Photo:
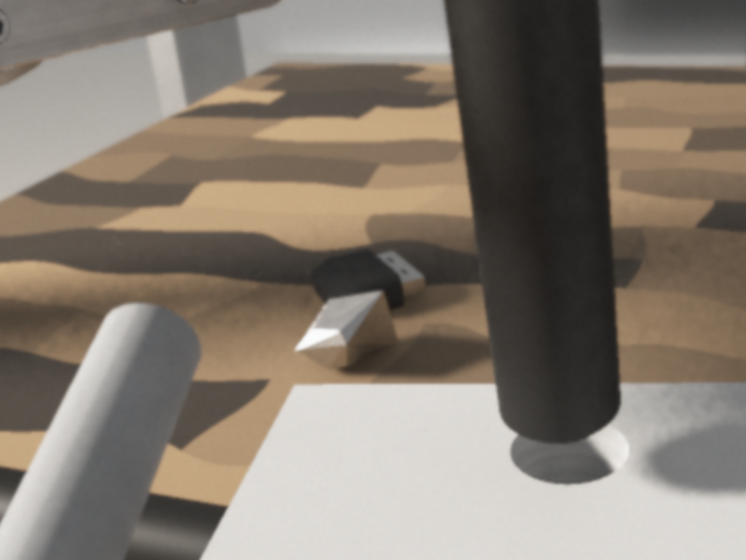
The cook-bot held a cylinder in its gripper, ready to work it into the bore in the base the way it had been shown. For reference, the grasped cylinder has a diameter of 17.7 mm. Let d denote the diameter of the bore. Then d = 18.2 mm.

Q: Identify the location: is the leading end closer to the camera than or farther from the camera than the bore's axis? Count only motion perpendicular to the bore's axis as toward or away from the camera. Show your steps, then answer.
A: Leading end at (560, 413), bore at (569, 448)
Gap along the axis ≈ 9.4 mm
Pushed straight in, it lands at (562, 467)
Its miss has a component of 18.2 px closer to the camera
Scale that way ≈ 3.87 px/mm
Offset = 18.2 / 3.87 = 4.7 mm
Answer: Closer

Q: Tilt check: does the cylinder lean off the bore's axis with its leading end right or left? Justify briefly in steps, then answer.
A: Leading end at (560, 413)
50 mm back along its center line: (529, 79)
If it were straight, that would be at (550, 67)
The difference has a component of 20.9 px left
At about 8.28 px/mm, that's 20.9 / 8.28 = 2.5 mm
Its top leans asin(2.5 / 50) = 3° that way, so its leading end points right
Answer: Right

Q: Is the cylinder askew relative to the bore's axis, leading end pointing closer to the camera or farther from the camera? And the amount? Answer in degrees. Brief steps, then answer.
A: If it were straight, the cylinder would be seen about 58° from end-on
It's seen about 52° from end-on
Its top leans 58 - 52 = 6° closer to the camera, so its leading end points farther from the camera
Answer: Farther, 6 degrees
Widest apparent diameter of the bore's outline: 118 px
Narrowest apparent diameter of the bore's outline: 68 px
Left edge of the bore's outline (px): (509, 450)
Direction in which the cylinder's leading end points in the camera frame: [0.08, 0.86, 0.50]
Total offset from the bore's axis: 4.8 mm
